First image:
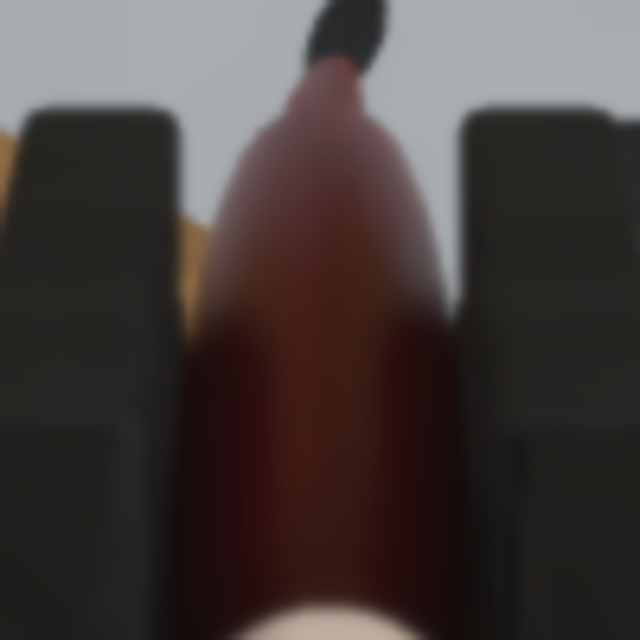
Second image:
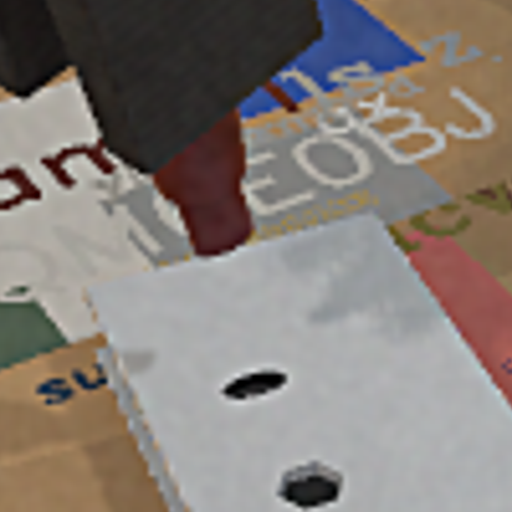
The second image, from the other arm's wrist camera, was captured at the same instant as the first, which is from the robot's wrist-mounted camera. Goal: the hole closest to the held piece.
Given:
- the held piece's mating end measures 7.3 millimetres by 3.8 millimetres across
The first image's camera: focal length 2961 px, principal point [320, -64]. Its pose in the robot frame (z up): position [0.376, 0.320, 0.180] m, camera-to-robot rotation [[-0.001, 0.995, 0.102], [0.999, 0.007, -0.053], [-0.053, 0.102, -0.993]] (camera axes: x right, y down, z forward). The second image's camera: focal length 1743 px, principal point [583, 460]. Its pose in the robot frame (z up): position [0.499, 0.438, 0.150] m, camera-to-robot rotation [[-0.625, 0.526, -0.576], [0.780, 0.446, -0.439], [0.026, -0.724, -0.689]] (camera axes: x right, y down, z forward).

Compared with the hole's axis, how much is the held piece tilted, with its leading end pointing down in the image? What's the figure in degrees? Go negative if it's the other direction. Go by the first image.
-12

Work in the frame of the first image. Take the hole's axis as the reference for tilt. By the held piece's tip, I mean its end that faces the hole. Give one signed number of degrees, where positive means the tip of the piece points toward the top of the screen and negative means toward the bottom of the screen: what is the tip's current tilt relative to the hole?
12

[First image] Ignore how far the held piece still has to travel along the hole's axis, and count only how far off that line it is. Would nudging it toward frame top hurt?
No

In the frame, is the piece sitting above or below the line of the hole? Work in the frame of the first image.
Below

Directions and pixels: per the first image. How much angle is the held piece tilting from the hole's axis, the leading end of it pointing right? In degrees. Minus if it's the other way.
-3

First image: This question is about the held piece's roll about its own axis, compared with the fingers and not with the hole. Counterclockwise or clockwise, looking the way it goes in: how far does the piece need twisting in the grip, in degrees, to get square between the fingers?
counterclockwise, 19 degrees

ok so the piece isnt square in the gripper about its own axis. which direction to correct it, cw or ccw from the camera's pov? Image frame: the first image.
ccw
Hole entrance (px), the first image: [346, 38]
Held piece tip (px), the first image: [319, 119]
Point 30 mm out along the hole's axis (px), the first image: [317, 125]
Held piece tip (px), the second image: [224, 241]
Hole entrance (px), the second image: [254, 384]
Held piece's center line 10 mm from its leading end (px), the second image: [202, 176]
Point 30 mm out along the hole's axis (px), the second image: [225, 173]
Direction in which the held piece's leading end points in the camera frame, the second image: [0.06, 0.57, 0.82]
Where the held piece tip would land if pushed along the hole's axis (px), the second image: [245, 388]
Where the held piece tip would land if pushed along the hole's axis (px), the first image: [339, 57]

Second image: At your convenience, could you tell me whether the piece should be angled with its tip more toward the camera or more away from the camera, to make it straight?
Toward

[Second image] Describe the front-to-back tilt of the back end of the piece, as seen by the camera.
Leaning toward the camera
